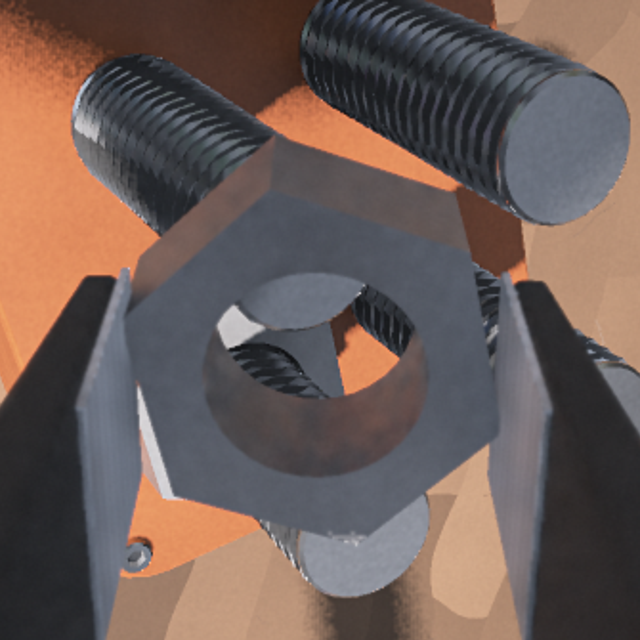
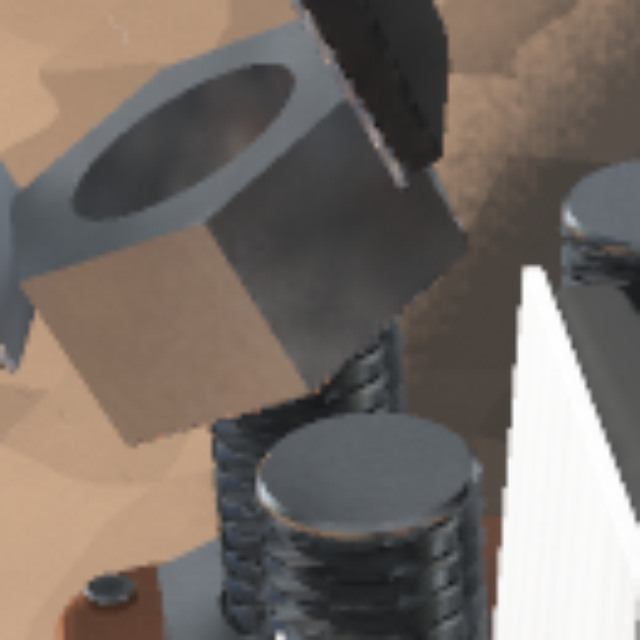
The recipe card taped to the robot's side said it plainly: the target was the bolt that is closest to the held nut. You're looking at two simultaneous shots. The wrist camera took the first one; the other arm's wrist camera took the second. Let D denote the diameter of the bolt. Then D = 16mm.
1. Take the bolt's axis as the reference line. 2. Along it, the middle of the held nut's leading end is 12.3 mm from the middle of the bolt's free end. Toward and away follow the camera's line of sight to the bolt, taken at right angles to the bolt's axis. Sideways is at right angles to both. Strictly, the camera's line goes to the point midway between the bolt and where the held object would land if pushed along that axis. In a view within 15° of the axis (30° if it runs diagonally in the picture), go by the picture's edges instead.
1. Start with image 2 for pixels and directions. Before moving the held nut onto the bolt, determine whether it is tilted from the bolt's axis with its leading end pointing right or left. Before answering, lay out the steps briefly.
Leading end at (285, 307)
10 mm back along its center line: (210, 185)
If it were straight, that would be at (275, 170)
The difference has a component of 66.4 px left
At about 15.45 px/mm, that's 66.4 / 15.45 = 4.3 mm
Its tail end leans asin(4.3 / 10) = 25° that way, so its leading end points right
=> Right
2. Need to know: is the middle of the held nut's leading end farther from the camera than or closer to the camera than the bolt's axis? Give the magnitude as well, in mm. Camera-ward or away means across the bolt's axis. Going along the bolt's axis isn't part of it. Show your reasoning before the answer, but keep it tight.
Image 2: leading end at (285, 307), bolt at (366, 467)
Image 1: leading end at (316, 307), bolt at (305, 254)
Let g be the gap along the axis, d the offset away from image 2's camera, and s the offset to the right in image 2
s ≈ -4.7 mm
In image 2 it looks 10.9 mm out along the axis: 0.85 g + 0.53 d + 0.01 s = 10.9
In image 1 it looks 3.4 mm out along the axis: 0.54 g - 0.63 d + 0.57 s = 3.4
Solving: g = 12.3 mm, d = 0.9 mm
=> 0.9 mm farther
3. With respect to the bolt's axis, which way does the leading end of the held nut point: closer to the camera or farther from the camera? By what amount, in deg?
3° closer
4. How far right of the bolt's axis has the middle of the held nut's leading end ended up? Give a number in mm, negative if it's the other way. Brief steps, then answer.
Leading end at (285, 307), bolt at (366, 467)
Gap along the axis ≈ 12.3 mm
Pushed straight on, it lands at (297, 465)
Its miss has a component of 68.5 px left
Scale that way ≈ 14.62 px/mm
Offset = 68.5 / 14.62 = 4.7 mm
=> -4.7
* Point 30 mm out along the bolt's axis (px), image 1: (477, 389)
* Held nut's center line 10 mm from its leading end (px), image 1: (316, 358)
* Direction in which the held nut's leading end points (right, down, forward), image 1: [-0.06, -0.48, 0.88]
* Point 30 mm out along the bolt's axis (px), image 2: (341, 60)
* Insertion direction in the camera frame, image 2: [0.07, 0.81, 0.58]
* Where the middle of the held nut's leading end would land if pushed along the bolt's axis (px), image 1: (256, 257)
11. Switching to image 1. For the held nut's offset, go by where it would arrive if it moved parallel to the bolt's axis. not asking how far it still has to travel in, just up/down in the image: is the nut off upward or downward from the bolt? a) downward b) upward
a
